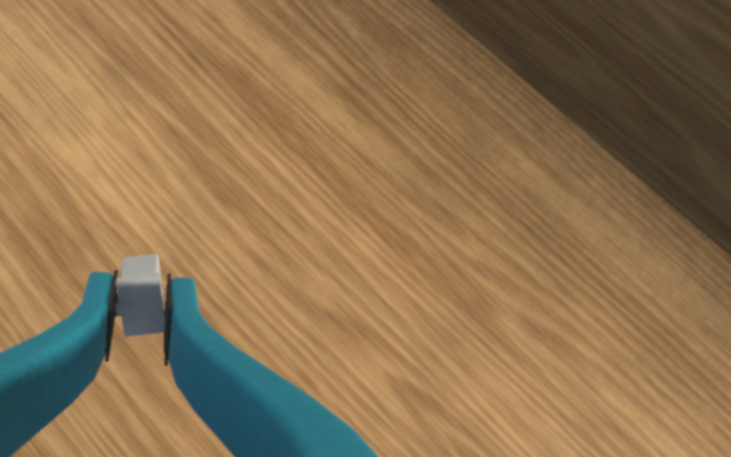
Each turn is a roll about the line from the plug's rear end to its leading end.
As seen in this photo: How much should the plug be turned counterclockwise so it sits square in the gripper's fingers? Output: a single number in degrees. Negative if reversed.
-12
